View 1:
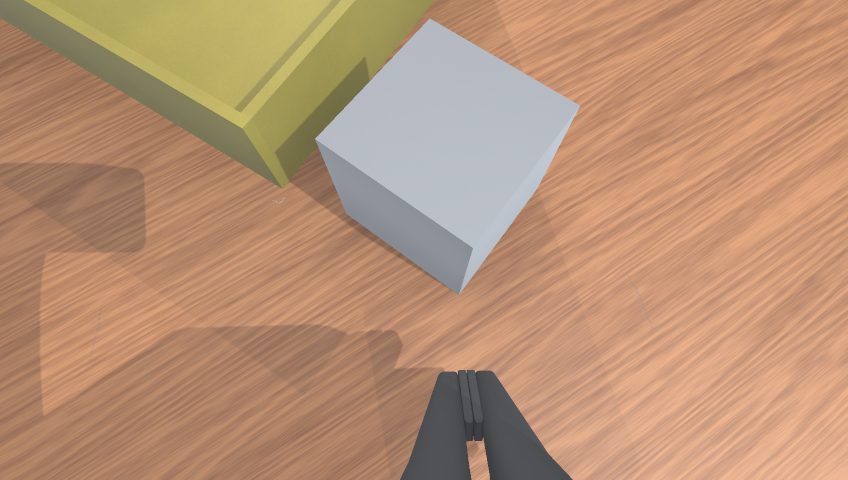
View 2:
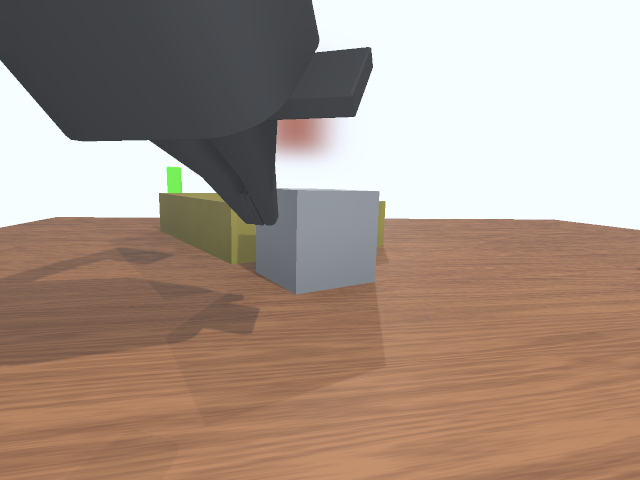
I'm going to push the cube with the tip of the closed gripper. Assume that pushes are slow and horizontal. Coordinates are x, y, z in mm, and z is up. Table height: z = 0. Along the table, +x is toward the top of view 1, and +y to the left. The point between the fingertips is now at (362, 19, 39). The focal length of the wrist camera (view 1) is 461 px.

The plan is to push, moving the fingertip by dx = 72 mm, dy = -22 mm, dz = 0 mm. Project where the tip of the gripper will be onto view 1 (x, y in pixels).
(531, 125)

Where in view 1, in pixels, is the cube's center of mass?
(445, 167)

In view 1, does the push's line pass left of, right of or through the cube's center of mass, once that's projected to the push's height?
Right of it

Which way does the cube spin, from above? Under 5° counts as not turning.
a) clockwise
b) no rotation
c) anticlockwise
c
